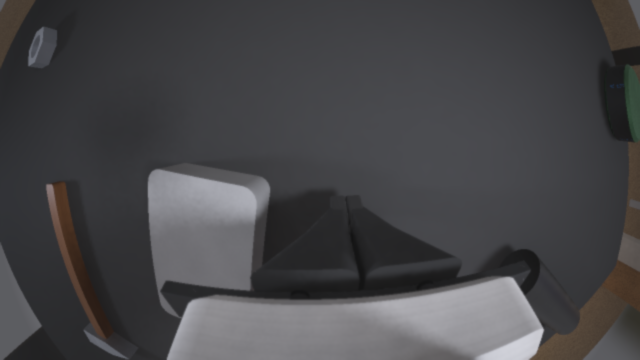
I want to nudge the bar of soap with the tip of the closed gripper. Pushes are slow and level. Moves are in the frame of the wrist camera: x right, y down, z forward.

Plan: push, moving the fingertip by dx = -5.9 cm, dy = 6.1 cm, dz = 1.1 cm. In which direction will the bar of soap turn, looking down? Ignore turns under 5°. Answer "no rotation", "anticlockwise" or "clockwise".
clockwise

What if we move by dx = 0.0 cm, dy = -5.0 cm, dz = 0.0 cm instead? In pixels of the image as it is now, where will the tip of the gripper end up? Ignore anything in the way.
(344, 107)

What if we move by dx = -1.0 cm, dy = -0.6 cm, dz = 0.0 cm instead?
(323, 194)
